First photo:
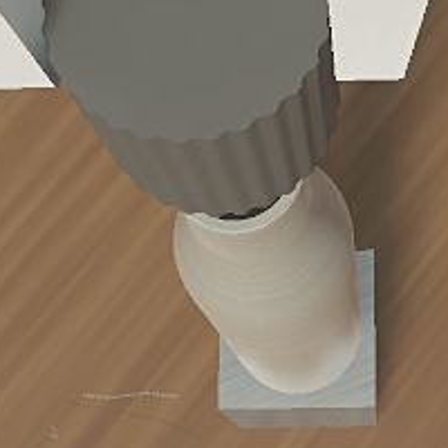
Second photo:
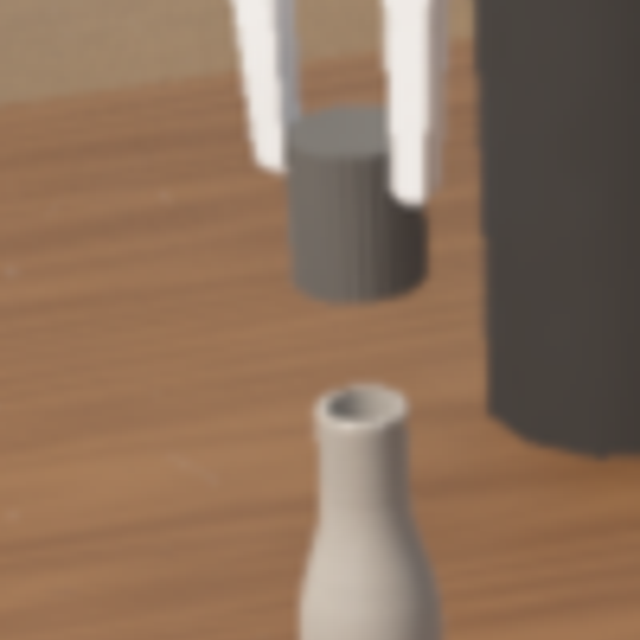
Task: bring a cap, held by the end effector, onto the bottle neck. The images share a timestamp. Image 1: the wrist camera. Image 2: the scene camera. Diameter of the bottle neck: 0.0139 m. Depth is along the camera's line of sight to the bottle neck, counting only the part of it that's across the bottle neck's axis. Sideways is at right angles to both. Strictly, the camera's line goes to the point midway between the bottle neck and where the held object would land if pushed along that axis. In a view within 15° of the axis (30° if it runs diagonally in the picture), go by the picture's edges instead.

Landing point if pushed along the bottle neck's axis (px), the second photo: (366, 407)
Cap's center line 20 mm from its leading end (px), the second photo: (354, 149)
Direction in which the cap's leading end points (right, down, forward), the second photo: [0.07, 0.83, 0.56]
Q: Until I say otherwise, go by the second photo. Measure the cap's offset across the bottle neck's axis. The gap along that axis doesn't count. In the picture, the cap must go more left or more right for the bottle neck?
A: More left
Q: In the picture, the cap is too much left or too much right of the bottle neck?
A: Too much right
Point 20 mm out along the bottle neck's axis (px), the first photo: (213, 106)
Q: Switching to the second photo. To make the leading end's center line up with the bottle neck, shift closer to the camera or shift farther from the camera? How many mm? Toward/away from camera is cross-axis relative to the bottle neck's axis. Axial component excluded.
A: Farther, 0.5 mm
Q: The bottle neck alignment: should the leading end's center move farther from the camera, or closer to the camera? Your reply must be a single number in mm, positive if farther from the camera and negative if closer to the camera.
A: 0.5
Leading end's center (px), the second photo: (360, 275)
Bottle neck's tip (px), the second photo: (361, 406)
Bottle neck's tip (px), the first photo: (235, 165)
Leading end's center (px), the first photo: (221, 99)
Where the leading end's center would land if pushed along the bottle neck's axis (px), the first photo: (244, 164)
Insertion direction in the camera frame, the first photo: [0.00, 0.35, 0.94]
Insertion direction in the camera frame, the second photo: [0.07, 0.83, 0.56]
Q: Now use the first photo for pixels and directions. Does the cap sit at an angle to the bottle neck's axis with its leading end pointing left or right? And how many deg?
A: 0°
